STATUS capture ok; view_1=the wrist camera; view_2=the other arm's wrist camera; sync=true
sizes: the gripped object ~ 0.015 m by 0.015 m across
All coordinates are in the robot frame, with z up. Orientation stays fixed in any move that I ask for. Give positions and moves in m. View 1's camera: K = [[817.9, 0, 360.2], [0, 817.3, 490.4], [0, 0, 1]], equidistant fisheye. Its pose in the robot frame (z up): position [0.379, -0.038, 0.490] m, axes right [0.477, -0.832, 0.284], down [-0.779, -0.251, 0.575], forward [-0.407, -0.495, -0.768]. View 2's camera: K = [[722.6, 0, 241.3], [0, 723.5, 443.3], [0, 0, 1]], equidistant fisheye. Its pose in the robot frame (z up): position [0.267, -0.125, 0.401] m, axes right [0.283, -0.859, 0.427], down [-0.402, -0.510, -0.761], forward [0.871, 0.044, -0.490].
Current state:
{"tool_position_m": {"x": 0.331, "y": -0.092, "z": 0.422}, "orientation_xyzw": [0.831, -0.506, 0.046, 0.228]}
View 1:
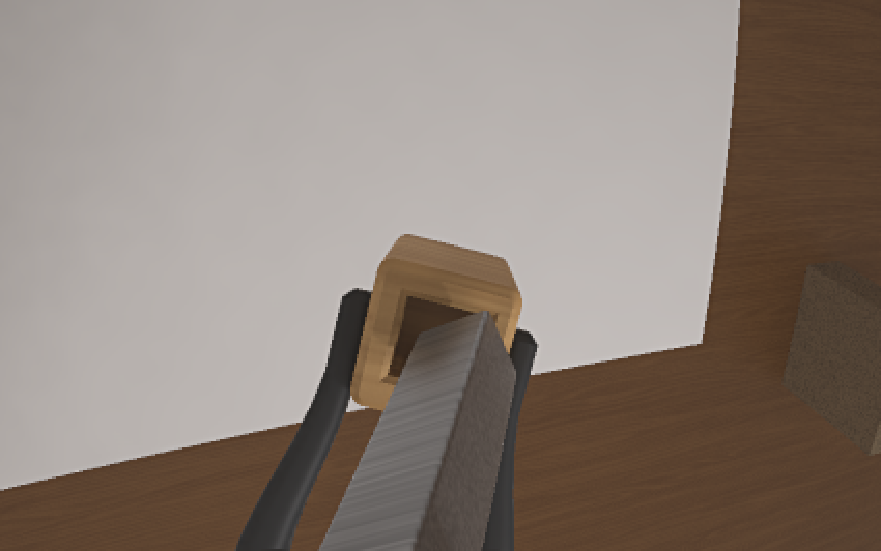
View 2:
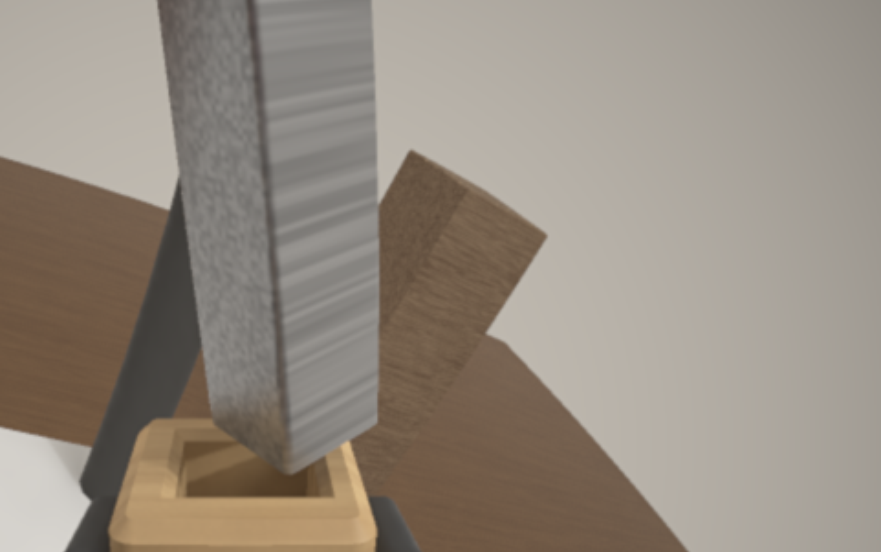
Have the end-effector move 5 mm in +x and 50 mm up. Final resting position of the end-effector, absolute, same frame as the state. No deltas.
{"x": 0.336, "y": -0.092, "z": 0.472}
